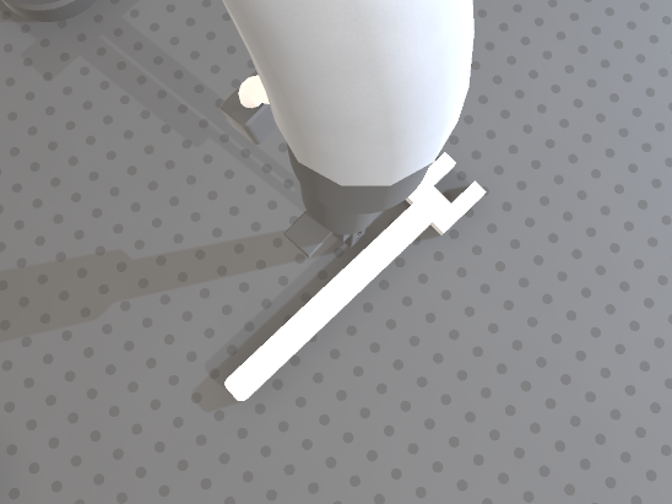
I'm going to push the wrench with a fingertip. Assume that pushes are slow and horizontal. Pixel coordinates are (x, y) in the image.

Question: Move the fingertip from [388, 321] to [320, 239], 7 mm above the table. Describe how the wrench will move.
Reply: It slides, and turns clockwise by about 25° (seen from above).
